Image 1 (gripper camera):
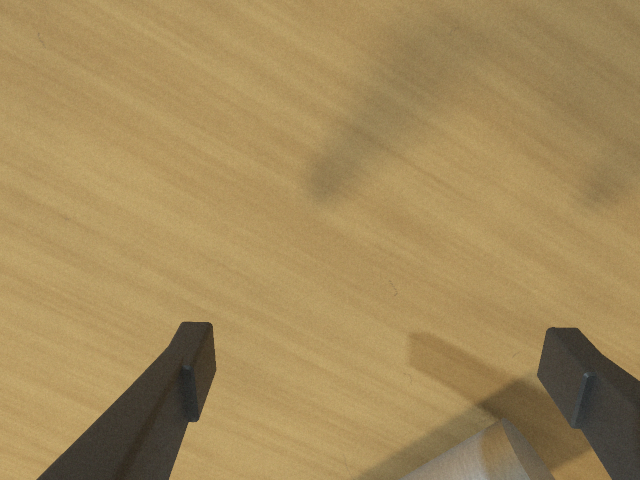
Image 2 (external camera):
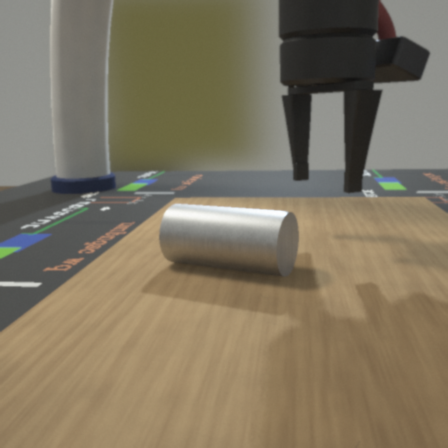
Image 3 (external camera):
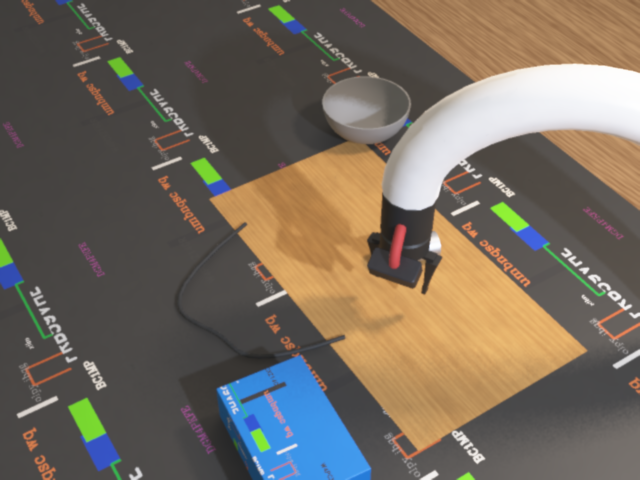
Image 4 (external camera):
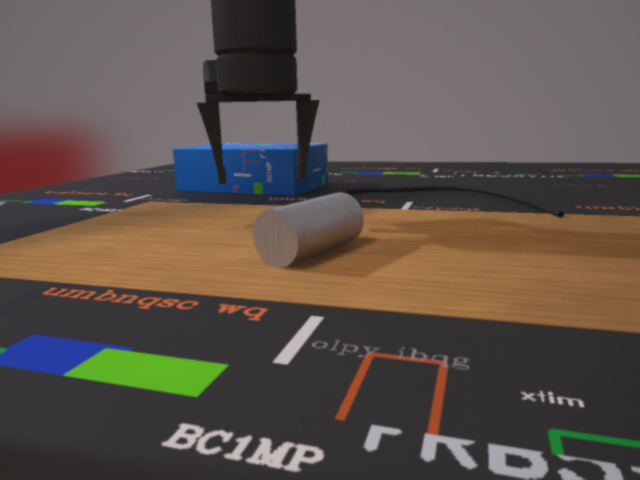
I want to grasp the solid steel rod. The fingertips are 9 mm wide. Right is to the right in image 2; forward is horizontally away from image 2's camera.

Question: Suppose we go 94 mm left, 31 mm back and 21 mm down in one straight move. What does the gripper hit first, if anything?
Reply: The solid steel rod
